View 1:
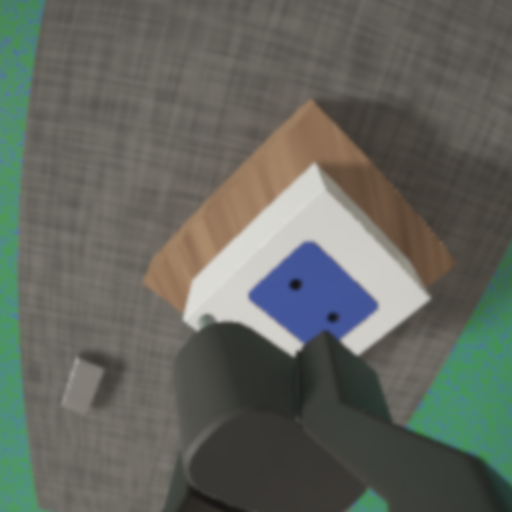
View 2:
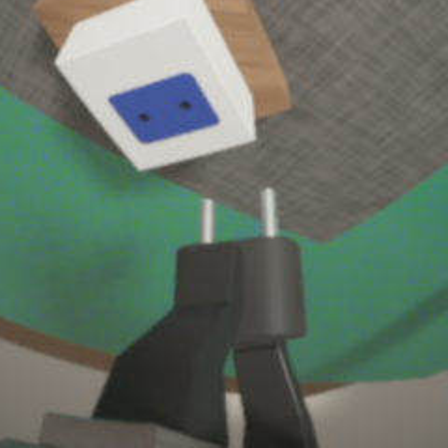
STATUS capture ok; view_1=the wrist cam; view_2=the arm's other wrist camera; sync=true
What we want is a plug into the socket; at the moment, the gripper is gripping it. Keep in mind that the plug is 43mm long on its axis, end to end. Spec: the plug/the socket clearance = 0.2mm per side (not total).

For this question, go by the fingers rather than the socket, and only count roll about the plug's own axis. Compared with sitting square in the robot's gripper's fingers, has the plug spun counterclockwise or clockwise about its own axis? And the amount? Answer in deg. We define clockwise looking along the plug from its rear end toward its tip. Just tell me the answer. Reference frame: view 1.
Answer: 0°

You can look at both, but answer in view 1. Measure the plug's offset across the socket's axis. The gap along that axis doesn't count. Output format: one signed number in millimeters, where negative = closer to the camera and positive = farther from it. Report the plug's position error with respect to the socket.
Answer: -22.1

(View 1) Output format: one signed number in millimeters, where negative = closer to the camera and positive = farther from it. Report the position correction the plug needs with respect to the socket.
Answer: 22.1

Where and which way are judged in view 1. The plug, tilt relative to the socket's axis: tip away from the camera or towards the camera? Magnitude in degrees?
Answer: 4° away
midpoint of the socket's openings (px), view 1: (314,301)
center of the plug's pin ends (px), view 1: (238,342)
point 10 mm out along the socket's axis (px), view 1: (317,317)
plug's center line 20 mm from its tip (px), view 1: (256,393)
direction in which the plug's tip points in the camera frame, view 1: [-0.25, -0.48, 0.84]
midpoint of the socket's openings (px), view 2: (163,111)
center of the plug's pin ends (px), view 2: (236,196)
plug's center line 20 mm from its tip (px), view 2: (237,260)
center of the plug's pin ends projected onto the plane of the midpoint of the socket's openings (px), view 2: (233,86)
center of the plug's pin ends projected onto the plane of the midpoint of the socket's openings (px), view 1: (244,248)

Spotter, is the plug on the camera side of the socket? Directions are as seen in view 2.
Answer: Yes

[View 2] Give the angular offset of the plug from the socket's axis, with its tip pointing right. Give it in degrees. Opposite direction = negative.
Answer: -1
